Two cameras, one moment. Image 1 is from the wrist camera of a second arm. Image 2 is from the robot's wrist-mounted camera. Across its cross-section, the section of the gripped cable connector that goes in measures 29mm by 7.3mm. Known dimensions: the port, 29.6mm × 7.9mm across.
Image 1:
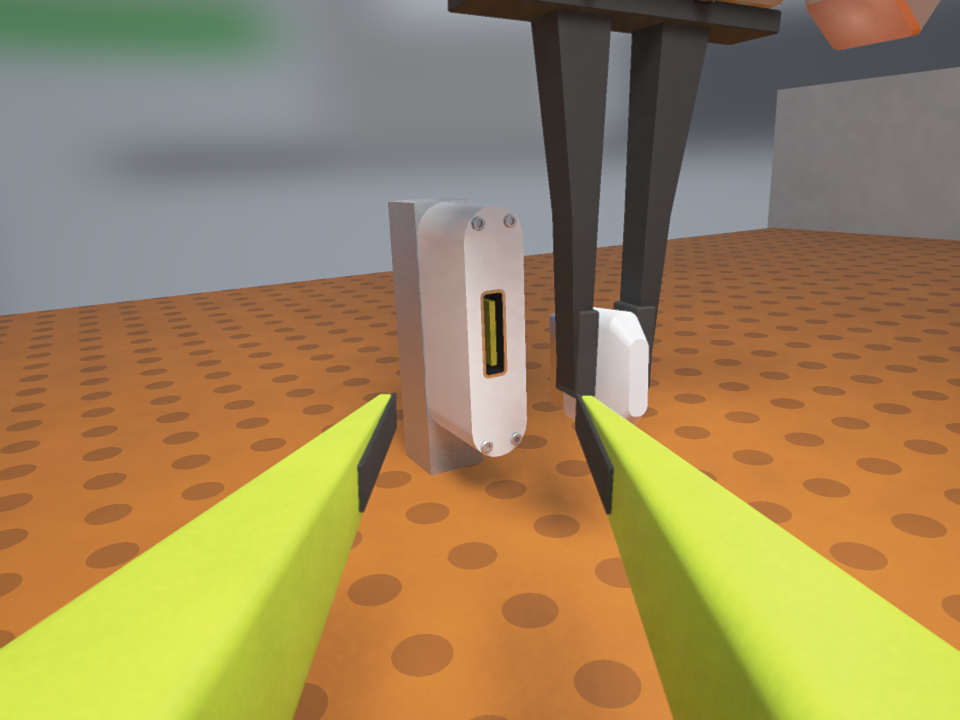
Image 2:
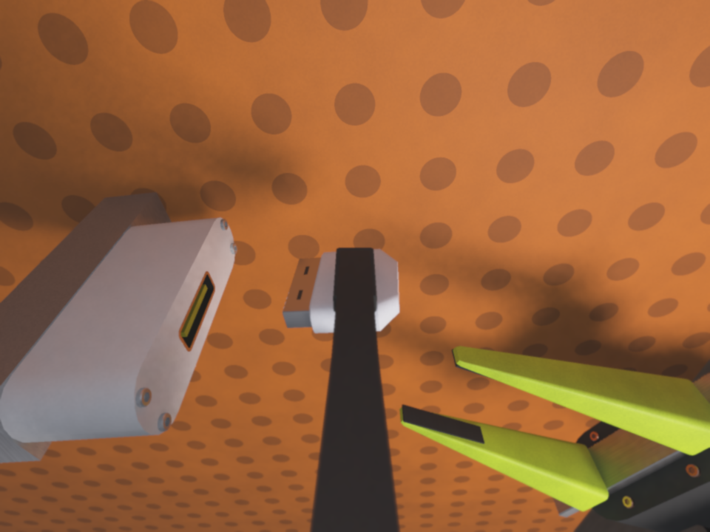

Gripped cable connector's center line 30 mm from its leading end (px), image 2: x=380, y=286
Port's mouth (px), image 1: x=494, y=334
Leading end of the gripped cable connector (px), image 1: x=558, y=358
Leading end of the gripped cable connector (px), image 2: x=293, y=290
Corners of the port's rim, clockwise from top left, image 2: x=207, y=272, x=214, y=288, x=189, y=349, x=179, y=334
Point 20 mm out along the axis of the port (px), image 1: x=525, y=345
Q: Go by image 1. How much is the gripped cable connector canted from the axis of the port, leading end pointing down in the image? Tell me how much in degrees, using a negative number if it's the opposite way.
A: 4.0
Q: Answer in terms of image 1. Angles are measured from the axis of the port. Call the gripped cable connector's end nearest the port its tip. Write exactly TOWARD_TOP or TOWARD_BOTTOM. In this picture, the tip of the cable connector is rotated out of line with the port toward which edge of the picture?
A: TOWARD_BOTTOM
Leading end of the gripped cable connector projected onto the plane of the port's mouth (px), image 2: x=197, y=299
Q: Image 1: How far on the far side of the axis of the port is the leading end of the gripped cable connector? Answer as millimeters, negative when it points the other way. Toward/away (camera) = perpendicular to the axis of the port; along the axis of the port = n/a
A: 3.5
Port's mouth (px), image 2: x=198, y=308
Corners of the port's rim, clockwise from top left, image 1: x=483, y=294, x=502, y=291, x=504, y=372, x=486, y=376
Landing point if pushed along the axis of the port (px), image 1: x=501, y=337
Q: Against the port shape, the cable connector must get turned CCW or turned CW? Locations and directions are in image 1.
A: CCW
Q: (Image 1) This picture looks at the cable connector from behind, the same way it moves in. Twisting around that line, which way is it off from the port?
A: Clockwise.
